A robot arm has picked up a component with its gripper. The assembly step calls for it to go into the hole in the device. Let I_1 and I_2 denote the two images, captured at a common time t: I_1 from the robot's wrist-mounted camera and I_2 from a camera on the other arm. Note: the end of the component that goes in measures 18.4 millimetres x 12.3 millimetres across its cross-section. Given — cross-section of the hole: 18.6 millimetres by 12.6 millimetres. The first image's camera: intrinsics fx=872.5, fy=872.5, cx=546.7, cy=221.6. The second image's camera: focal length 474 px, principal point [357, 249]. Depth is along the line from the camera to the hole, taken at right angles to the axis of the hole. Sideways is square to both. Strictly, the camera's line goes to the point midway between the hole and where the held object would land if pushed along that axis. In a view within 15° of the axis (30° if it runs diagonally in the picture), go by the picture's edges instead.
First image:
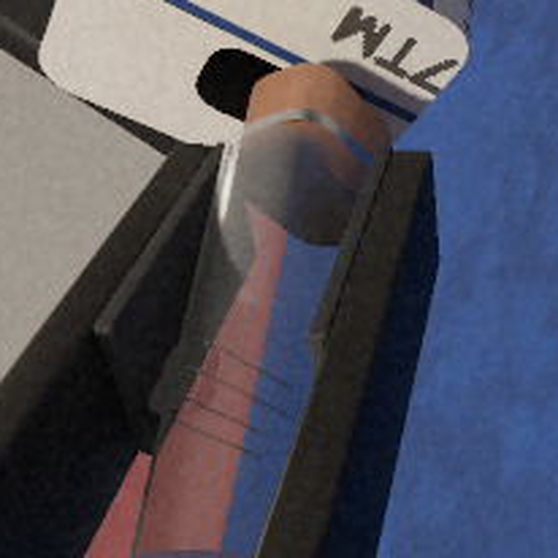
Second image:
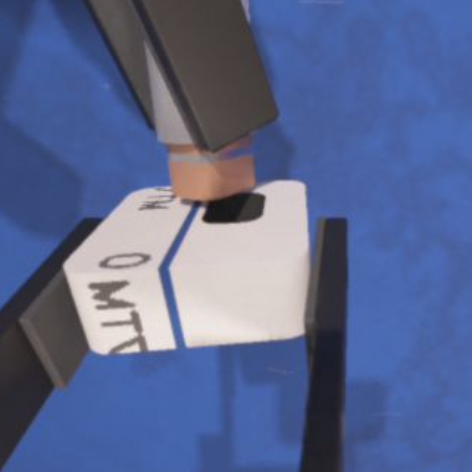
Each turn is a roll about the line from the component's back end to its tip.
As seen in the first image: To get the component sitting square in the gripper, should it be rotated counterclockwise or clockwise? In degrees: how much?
25° clockwise

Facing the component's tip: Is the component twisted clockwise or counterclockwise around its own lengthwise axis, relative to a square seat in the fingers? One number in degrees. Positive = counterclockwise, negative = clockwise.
-25

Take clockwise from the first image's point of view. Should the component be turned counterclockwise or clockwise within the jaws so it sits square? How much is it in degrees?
25° clockwise

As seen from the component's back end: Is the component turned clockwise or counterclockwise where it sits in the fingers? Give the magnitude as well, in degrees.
25° counterclockwise
